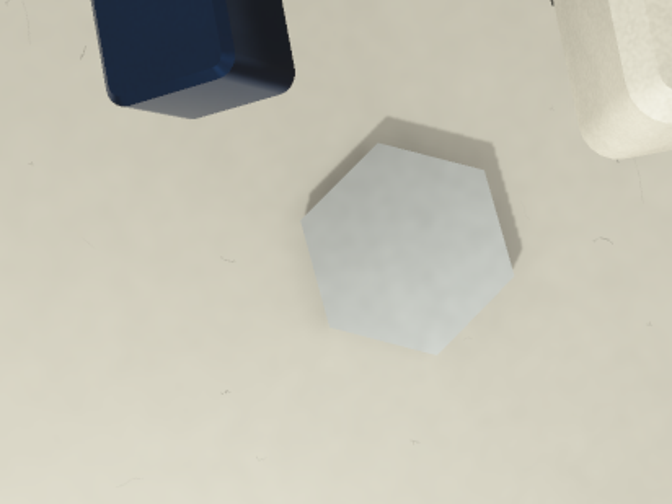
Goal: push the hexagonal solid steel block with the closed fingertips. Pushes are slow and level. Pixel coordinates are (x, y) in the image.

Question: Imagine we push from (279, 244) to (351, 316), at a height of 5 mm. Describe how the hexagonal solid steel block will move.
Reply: It slides, and turns counterclockwise by about 20° (seen from above).
